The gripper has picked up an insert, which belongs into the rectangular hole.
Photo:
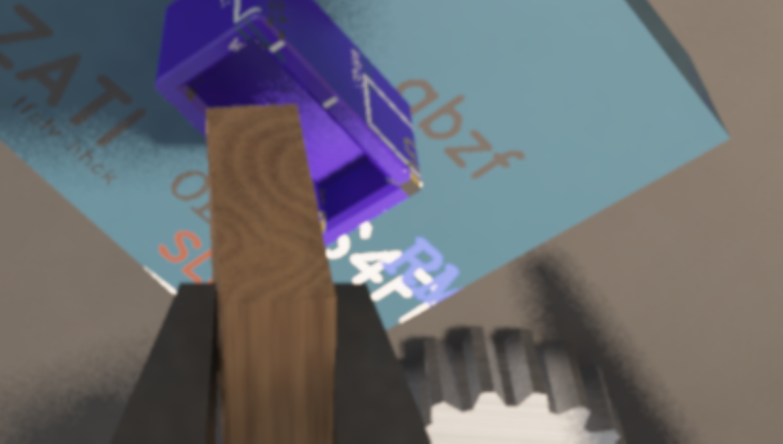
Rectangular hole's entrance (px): [291, 138]
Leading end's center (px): [253, 204]
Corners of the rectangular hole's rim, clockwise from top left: [185, 88], [254, 42], [392, 186], [325, 226]
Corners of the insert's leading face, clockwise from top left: [205, 108], [297, 103], [296, 292], [212, 297]
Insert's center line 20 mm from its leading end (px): [267, 313]
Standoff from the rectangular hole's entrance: 9 mm
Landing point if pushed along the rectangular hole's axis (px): [254, 159]
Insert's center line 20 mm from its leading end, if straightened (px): [250, 323]

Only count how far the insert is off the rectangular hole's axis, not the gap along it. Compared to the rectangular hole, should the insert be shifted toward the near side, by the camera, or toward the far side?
Toward the near side, 3 mm.

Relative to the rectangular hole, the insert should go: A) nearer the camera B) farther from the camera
A

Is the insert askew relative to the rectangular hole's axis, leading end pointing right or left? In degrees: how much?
5° left

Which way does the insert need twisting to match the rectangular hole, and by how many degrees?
Counterclockwise, 38°

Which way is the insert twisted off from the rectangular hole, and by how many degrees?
Clockwise, 38°

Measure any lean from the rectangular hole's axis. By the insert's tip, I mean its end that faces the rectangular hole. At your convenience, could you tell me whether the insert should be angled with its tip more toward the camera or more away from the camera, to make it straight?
Toward

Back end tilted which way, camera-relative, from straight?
Toward the camera.

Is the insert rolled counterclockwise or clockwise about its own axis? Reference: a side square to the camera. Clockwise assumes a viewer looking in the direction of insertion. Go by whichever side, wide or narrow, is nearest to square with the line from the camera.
Clockwise
